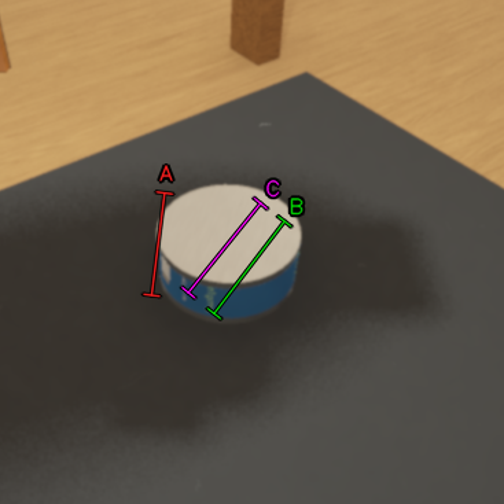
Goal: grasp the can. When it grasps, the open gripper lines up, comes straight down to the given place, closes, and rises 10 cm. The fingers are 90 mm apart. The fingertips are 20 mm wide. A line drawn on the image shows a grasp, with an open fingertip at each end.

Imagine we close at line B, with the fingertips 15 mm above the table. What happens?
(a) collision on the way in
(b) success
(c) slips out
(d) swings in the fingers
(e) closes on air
b
